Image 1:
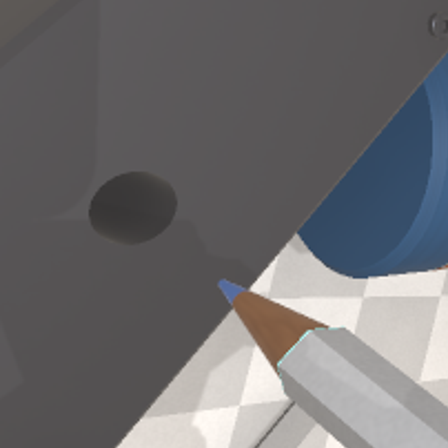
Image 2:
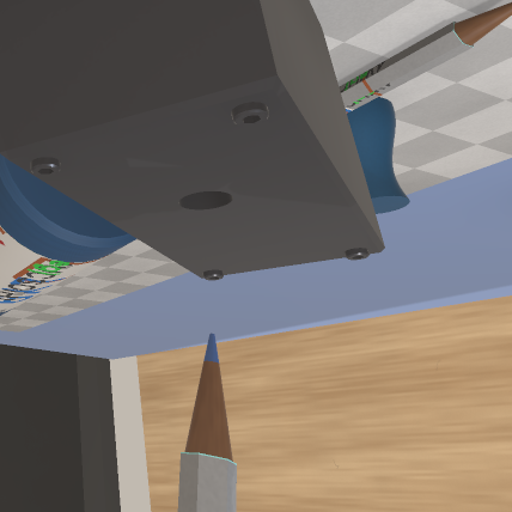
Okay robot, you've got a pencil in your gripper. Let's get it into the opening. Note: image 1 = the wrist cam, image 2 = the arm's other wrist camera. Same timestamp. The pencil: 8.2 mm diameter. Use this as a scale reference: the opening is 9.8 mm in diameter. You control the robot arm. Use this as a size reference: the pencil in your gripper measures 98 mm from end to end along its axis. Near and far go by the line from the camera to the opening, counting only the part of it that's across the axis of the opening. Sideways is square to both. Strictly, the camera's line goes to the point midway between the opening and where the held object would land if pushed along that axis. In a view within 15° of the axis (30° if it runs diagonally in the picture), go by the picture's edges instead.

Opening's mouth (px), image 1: (134, 208)
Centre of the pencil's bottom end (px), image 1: (222, 282)
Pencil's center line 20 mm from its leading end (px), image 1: (324, 367)
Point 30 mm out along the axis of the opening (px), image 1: (263, 264)
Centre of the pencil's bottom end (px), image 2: (212, 334)
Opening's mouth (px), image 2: (205, 200)
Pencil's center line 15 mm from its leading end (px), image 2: (209, 434)
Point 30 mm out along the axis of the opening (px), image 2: (233, 375)
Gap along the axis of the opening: 2.39 cm
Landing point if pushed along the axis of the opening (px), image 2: (191, 196)
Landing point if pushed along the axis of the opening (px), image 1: (123, 235)

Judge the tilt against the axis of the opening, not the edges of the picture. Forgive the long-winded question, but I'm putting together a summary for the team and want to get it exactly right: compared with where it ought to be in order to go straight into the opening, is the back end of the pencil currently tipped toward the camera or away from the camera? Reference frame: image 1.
Away

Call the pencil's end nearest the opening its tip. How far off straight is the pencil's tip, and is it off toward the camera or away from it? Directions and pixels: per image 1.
7°, toward the camera

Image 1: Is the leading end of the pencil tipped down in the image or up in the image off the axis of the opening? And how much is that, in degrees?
9° up

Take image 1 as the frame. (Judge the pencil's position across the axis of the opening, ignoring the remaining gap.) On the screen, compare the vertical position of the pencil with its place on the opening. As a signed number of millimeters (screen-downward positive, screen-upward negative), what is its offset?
+3.5 mm

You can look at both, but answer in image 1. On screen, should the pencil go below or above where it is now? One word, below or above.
above

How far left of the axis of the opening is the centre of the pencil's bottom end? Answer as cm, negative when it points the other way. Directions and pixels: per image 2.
0.23
